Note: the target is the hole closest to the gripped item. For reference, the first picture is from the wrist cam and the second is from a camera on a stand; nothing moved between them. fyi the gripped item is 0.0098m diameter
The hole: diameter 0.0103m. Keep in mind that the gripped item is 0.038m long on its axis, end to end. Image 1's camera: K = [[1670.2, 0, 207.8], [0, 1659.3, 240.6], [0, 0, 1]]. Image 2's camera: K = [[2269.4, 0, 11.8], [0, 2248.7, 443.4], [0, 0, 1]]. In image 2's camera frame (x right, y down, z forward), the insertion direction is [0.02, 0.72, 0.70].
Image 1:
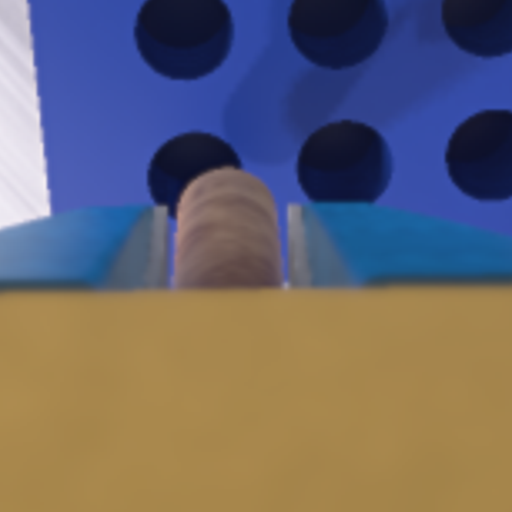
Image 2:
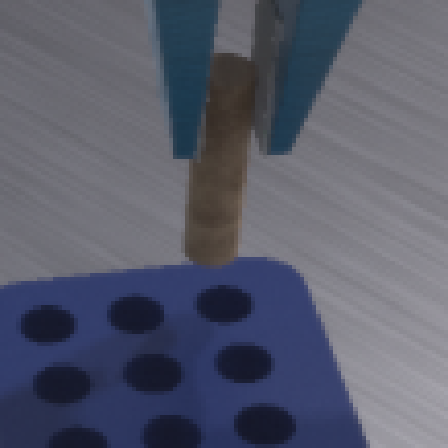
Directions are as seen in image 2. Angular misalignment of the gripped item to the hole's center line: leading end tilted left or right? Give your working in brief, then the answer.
Leading end at (210, 248)
30 mm back along its center line: (223, 108)
If it were straight, that would be at (217, 108)
The difference has a component of 6.2 px right
At about 6.1 px/mm, that's 6.2 / 6.1 = 1.0 mm
Its tail end leans asin(1.0 / 30) = 2° that way, so its leading end points left
Answer: left
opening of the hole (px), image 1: (195, 178)
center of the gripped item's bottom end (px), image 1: (227, 215)
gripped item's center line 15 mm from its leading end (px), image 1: (228, 266)
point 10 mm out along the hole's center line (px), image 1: (197, 206)
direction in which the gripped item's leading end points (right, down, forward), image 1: [0.01, -0.32, 0.95]
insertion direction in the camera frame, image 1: [-0.03, -0.32, 0.95]
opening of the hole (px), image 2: (224, 304)
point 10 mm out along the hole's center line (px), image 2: (226, 261)
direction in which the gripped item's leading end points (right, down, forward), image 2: [-0.01, 0.72, 0.70]
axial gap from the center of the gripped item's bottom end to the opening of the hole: 13.0 mm
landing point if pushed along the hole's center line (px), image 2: (208, 305)
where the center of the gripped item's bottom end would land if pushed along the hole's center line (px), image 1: (222, 178)
